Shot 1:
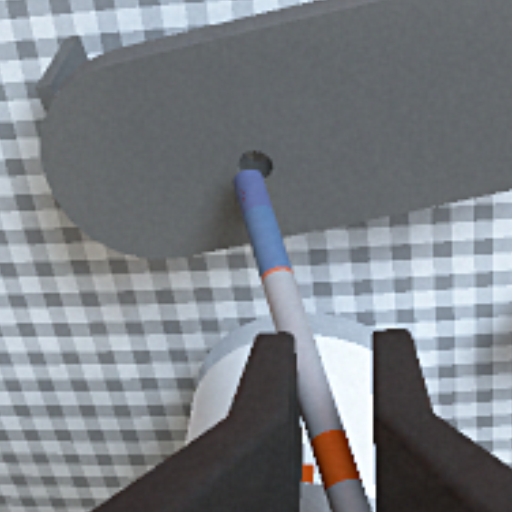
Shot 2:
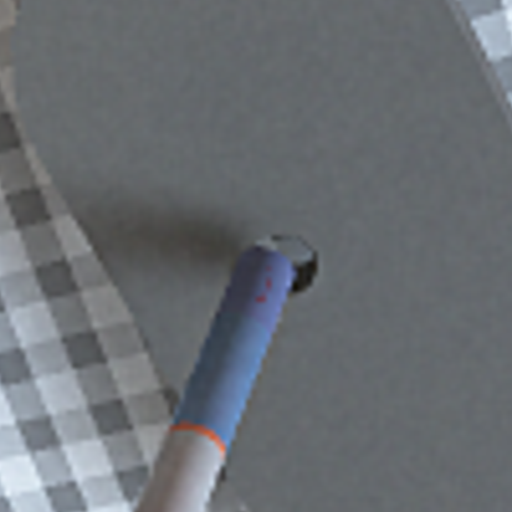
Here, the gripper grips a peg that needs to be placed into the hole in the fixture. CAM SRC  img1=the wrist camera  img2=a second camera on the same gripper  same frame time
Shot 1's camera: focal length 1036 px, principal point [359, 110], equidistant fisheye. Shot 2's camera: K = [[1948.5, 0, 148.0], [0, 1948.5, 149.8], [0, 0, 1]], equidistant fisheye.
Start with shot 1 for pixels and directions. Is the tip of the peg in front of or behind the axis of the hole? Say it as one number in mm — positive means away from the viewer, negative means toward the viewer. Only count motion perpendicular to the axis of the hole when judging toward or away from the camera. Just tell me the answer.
1.3
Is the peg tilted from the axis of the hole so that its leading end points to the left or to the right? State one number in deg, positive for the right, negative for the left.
-19.1
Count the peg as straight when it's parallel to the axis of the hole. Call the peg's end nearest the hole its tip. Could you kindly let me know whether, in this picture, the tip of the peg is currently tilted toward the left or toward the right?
The tip is tilted toward the left.
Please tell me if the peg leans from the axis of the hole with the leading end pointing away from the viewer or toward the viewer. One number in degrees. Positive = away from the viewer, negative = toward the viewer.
-10.9
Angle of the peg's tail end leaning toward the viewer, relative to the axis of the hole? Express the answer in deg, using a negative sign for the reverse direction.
-10.9
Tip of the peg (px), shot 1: [247, 180]
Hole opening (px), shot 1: [255, 166]
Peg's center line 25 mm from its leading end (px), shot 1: [282, 294]
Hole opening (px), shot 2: [283, 264]
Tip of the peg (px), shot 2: [265, 268]
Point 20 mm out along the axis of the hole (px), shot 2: [257, 363]
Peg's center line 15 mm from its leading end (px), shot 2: [218, 388]
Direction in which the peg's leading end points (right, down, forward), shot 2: [0.31, -0.63, 0.71]
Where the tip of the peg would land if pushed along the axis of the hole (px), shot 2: [269, 256]
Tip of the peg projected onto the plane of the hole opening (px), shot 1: [249, 172]
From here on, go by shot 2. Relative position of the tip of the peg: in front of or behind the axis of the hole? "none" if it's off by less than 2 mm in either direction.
none
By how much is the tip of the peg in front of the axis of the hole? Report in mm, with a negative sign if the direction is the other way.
0.5
